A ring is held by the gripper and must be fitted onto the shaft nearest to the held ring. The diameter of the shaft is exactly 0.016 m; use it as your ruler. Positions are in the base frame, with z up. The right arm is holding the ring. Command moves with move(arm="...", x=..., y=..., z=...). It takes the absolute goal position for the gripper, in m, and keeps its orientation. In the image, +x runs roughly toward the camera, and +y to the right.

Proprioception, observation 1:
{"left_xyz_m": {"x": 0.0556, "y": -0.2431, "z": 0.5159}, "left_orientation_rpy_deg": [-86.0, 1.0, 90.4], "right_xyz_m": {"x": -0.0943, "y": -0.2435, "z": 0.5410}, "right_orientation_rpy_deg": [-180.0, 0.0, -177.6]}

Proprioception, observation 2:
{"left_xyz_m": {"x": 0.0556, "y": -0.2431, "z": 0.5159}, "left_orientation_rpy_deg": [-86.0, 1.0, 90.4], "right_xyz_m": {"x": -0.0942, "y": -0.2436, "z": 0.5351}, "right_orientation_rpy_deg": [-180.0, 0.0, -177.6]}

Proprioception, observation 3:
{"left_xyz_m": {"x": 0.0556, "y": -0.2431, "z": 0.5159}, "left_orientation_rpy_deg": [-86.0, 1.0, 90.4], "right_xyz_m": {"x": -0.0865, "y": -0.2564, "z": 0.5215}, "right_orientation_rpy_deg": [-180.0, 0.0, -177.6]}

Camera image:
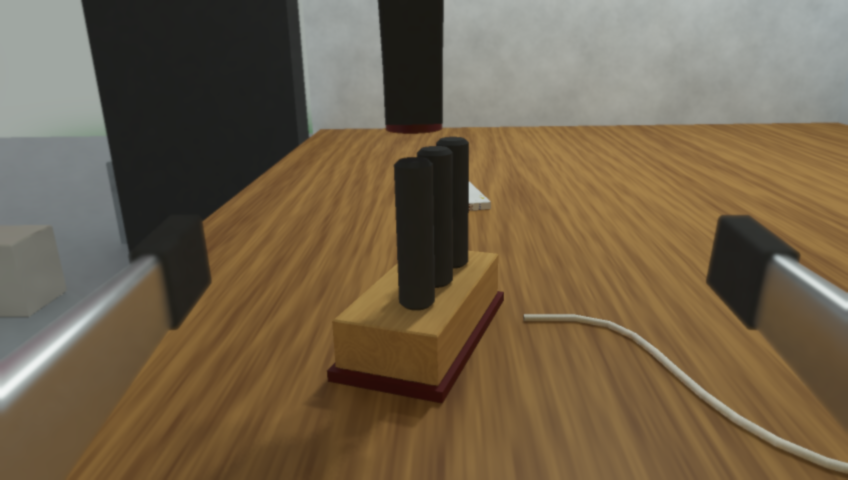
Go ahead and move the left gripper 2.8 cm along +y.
move(arm="left", x=0.0556, y=-0.2151, z=0.5159)
